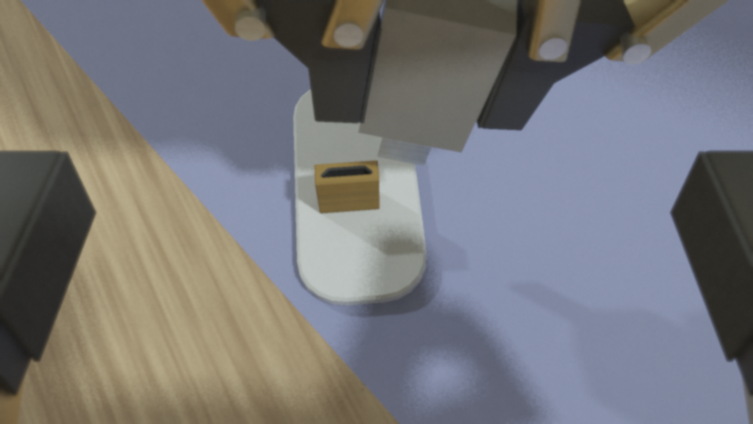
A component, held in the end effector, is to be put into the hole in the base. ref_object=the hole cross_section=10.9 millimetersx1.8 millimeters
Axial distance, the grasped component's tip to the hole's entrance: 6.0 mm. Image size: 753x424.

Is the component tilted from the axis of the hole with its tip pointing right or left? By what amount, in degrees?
9 degrees left

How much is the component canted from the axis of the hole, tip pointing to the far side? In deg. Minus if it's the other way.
0

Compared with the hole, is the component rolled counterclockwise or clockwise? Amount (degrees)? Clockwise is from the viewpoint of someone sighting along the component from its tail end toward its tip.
12 degrees clockwise

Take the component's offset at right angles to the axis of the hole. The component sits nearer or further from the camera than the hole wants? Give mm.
Nearer, 1 mm.

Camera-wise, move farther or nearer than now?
Farther

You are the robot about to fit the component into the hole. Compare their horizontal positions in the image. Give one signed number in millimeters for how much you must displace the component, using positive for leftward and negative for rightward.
+12 mm

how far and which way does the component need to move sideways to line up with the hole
12 mm left
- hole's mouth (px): [346, 171]
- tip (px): [401, 158]
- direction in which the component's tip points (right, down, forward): [-0.16, 0.48, 0.86]
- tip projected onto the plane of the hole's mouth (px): [400, 173]
